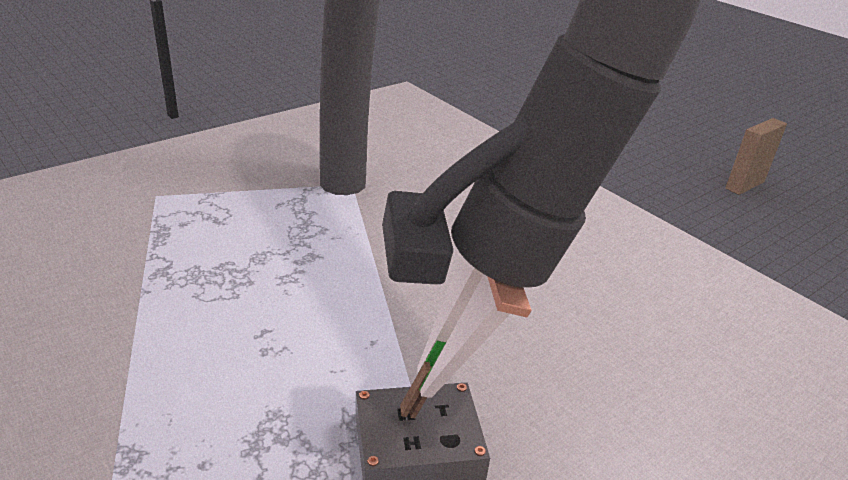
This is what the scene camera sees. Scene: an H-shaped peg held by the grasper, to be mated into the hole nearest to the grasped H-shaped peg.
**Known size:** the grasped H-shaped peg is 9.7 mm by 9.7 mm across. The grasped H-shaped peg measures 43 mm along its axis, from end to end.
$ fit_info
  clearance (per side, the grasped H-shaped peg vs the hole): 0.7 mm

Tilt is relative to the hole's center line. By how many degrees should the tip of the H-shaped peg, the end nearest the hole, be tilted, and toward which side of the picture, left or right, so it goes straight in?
19° to the right

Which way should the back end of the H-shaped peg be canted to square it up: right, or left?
It should be canted left.

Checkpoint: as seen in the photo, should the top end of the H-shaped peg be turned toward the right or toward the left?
left
